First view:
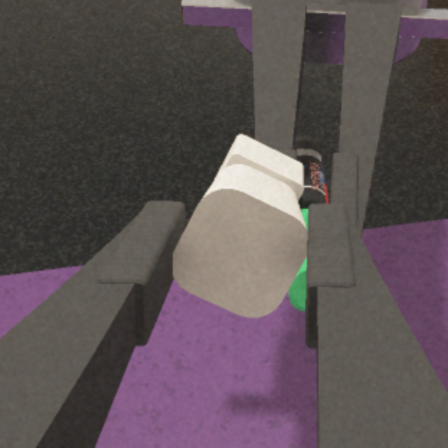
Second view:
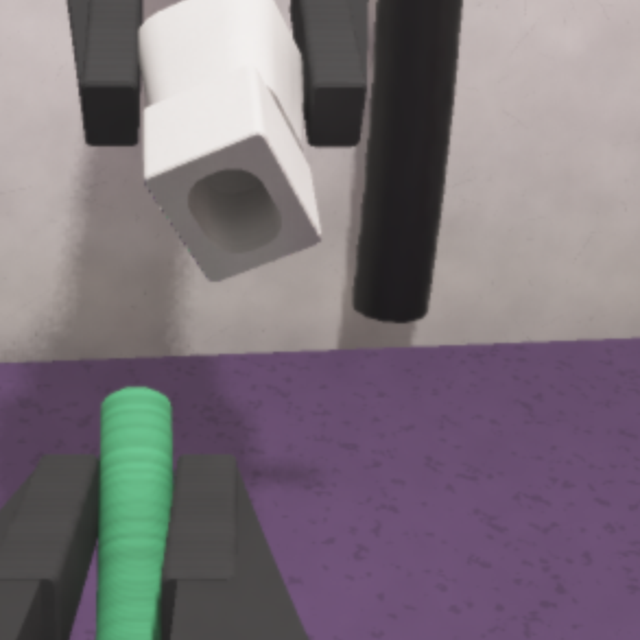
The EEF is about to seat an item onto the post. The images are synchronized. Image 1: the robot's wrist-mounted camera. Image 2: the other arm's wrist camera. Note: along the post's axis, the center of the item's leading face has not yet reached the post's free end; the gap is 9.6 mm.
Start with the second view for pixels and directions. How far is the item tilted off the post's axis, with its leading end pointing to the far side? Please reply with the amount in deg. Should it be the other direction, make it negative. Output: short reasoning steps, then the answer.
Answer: Leading end at (235, 212)
30 mm back along its center line: (223, 90)
If it were straight, that would be at (223, 84)
The difference has a component of 6.5 px to the far side
At about 5.21 px/mm, that's 6.5 / 5.21 = 1.2 mm
Its tail end leans asin(1.2 / 30) = 2° that way, so its leading end points to the near side
So: -2

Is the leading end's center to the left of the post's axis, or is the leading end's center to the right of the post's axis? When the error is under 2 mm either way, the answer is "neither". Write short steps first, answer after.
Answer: Leading end at (235, 212), post at (136, 409)
Gap along the axis ≈ 9.6 mm
Pushed straight on, it lands at (239, 260)
Its miss has a component of 108.5 px right
Scale that way ≈ 6.99 px/mm
Offset = 108.5 / 6.99 = 15.5 mm
So: right

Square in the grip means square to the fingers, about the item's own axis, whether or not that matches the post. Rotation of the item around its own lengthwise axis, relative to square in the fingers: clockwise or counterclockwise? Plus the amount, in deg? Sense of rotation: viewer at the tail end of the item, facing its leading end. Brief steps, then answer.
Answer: Across its leading end, its midline runs from (177, 235) to (295, 188)
Square in the fingers, that would run from (170, 213) to (299, 211)
So it's rolled about 27° clockwise
So: clockwise, 27°

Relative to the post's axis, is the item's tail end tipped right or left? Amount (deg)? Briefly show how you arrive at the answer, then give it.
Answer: Leading end at (235, 212)
30 mm back along its center line: (223, 90)
If it were straight, that would be at (223, 84)
The difference has a component of 0.1 px right
At about 6.35 px/mm, that's 0.1 / 6.35 = 0.0 mm
Its tail end leans asin(0.0 / 30) = 0° that way
So: 0°

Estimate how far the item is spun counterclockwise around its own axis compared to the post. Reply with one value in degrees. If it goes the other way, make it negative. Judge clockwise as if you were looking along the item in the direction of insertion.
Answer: -27

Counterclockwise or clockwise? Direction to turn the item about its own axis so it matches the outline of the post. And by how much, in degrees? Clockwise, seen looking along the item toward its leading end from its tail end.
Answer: counterclockwise, 27°

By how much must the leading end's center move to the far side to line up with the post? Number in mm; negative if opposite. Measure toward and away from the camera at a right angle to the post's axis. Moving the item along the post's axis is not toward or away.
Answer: +31.0

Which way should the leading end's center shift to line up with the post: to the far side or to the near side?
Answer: far side
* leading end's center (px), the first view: (252, 187)
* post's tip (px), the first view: (308, 289)
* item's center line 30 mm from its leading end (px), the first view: (243, 235)
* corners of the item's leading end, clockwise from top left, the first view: (239, 132), (305, 164), (264, 239), (199, 209)
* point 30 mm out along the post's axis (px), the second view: (136, 270)
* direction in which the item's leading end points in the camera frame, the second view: [0.06, 0.69, -0.72]
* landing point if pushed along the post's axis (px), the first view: (254, 176)
